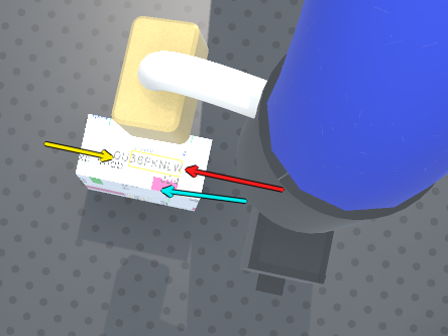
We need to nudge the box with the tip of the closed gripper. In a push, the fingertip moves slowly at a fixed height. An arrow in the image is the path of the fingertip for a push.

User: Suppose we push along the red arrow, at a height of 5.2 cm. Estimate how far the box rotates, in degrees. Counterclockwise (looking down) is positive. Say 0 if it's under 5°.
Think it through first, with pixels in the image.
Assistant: The push goes from (282, 189) to (187, 169).
In the image, it goes mostly left.
The center of mass is at (145, 166). Projected to the push's height, it's at (144, 162).
The push's line passes through the center of mass.
Pushing left, through the center of mass, slides it with almost no turn.
Answer: 0
